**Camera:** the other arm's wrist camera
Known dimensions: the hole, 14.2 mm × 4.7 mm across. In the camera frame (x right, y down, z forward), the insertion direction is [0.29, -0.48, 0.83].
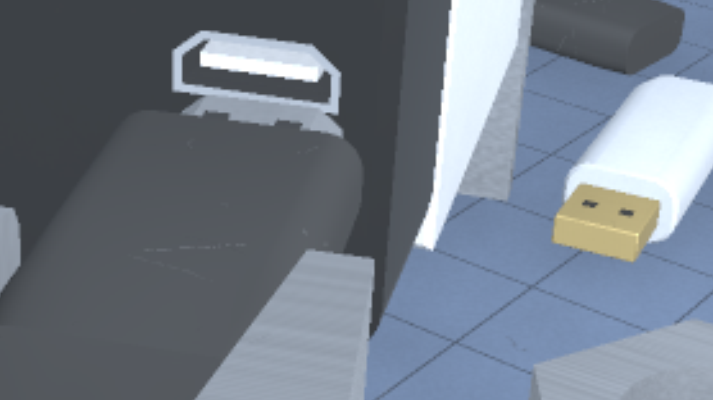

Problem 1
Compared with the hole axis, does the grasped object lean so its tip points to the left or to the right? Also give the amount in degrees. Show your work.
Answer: Tip at [262, 124]
30 mm back along its center line: [170, 293]
If it were straight, that would be at [151, 289]
The difference has a component of 19.2 px to the right
At about 13.44 px/mm, that's 19.2 / 13.44 = 1.4 mm
Its tail end leans asin(1.4 / 30) = 3° that way, so its tip points to the left
=> left, 3°
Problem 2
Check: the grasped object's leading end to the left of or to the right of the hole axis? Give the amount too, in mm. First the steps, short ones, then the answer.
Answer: Tip at [262, 124], hole at [255, 70]
Gap along the axis ≈ 11.5 mm
Pushed straight in, it lands at [295, 74]
Its miss has a component of 40.2 px to the right
Scale that way ≈ 10.65 px/mm
Offset = 40.2 / 10.65 = 3.8 mm
=> right, 3.8 mm
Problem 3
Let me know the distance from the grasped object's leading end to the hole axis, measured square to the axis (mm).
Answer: 3.8 mm
